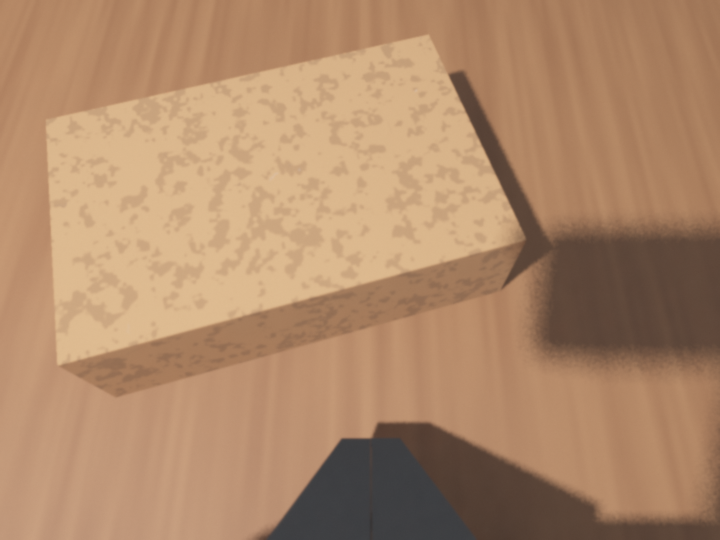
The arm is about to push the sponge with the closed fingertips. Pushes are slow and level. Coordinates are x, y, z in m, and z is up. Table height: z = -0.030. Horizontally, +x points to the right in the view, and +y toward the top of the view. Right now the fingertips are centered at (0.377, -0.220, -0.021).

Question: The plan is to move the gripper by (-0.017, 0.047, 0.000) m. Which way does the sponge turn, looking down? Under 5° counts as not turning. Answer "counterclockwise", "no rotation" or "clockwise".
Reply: no rotation

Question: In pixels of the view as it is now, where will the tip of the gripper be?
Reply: (302, 271)

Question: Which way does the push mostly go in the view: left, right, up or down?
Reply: up

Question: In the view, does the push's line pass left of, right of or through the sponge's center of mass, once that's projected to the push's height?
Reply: Through it

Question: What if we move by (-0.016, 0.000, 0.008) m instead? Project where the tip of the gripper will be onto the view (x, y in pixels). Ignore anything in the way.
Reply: (295, 458)
